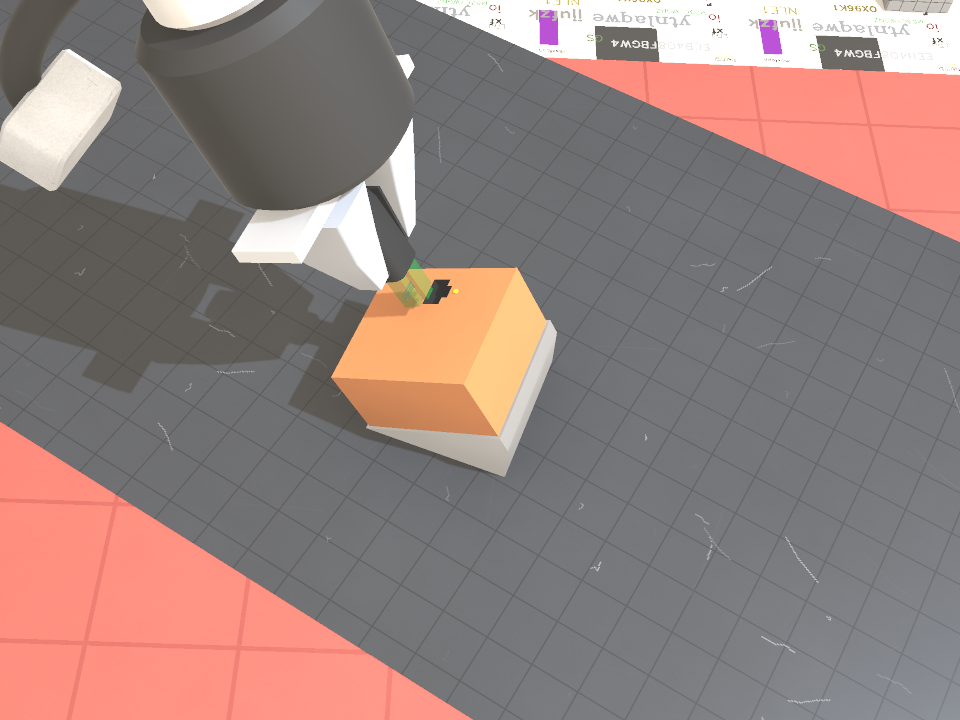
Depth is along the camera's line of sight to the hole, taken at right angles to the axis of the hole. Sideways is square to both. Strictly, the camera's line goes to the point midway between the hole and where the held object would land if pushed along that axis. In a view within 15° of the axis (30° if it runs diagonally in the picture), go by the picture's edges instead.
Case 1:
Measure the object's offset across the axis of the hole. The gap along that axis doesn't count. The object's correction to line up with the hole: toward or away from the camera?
Away

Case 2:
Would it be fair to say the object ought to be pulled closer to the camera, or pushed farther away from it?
pushed

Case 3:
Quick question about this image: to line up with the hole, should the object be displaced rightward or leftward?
It should be displaced rightward.

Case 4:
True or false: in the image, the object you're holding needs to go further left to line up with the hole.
False

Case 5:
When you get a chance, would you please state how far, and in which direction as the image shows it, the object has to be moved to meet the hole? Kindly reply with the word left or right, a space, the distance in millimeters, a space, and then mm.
right 6.2 mm

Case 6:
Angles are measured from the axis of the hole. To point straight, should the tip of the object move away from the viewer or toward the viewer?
away

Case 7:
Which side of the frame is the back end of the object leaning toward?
Left

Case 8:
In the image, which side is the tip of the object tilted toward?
Right
